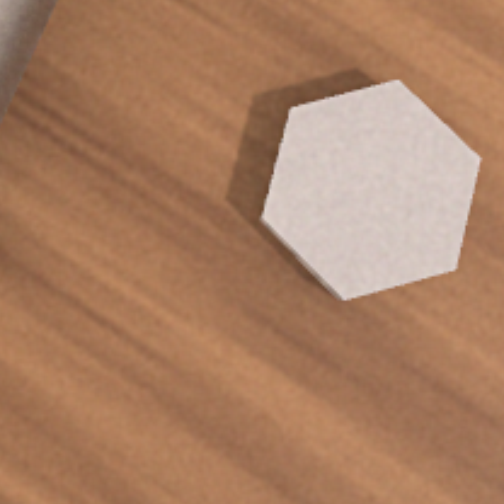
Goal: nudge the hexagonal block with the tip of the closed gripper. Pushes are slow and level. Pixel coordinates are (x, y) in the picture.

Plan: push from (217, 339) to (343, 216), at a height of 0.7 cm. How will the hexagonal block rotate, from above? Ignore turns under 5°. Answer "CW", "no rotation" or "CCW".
no rotation
